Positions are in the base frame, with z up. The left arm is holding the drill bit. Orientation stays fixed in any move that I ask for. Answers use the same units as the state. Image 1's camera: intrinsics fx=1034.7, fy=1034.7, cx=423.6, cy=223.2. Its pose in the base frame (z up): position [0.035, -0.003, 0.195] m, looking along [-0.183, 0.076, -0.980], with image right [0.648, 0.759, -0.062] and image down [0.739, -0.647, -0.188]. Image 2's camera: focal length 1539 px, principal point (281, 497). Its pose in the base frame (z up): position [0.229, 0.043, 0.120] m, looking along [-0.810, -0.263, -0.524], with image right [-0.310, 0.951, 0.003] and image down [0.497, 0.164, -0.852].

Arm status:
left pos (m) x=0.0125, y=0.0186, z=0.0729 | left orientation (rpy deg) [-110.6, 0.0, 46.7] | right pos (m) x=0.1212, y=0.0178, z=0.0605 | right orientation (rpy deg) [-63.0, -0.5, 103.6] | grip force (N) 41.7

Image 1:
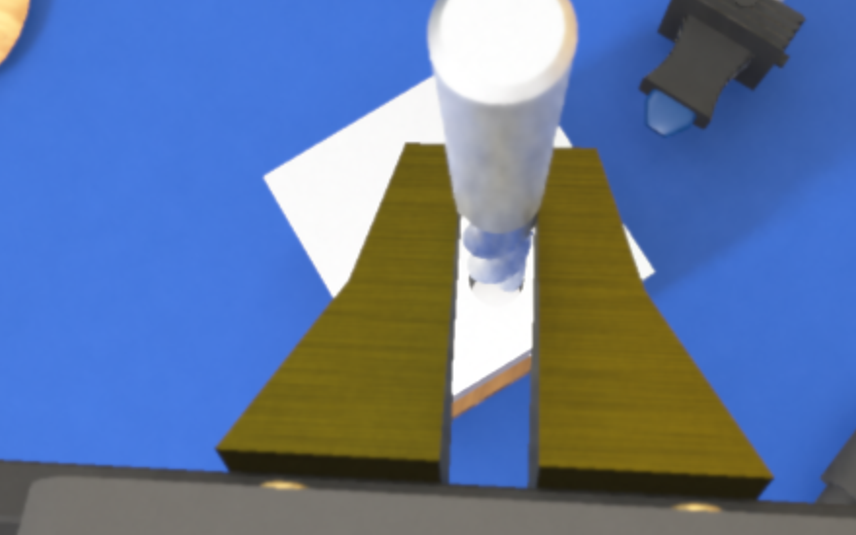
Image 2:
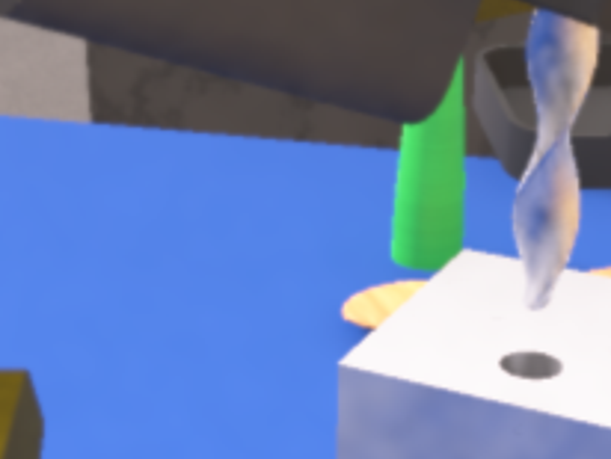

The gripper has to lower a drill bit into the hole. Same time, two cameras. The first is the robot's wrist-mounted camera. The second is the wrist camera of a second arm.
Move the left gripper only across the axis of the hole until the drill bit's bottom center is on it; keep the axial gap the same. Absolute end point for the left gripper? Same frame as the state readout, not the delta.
x=0.0126, y=0.0186, z=0.0729
